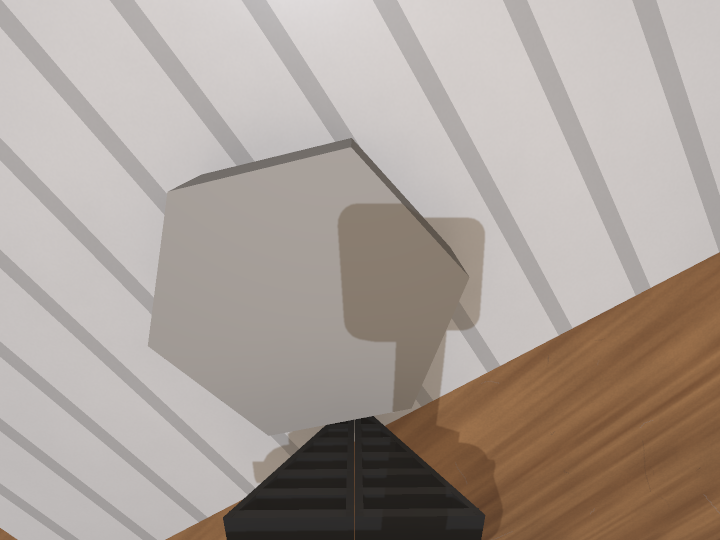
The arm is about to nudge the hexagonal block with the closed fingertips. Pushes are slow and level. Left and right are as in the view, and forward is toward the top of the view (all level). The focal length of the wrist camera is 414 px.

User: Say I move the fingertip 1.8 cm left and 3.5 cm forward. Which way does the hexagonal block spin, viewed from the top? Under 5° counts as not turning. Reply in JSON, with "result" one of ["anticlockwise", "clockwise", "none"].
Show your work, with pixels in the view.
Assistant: The push goes from [354, 427] to [294, 340].
In the view, it goes mostly up.
The center of mass is at [308, 293]. Projected to the push's height, it's at [310, 283].
The push's line passes left of the center of mass.
Pushing up, left of the center of mass, turns it clockwise.
Answer: {"result": "clockwise"}

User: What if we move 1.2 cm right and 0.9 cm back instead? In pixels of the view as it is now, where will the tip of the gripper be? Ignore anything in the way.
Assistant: [389, 447]

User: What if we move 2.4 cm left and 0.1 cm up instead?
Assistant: [283, 429]

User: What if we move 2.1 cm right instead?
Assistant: [415, 426]

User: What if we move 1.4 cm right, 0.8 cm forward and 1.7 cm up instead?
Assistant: [402, 449]
